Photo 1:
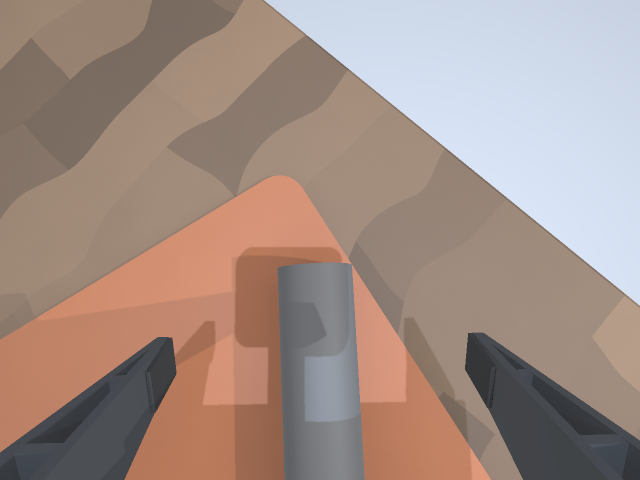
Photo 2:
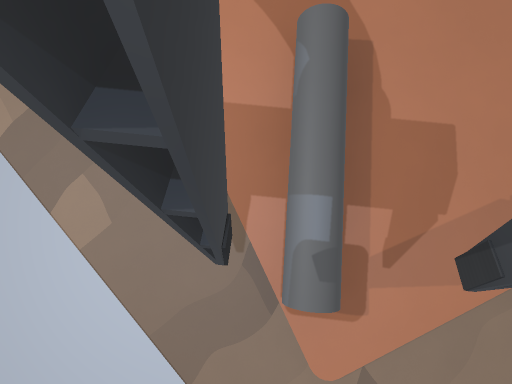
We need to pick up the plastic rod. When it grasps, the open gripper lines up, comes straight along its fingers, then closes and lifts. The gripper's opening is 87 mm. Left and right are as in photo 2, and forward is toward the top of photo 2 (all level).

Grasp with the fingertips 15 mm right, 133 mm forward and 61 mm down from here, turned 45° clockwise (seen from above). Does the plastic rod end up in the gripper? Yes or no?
No
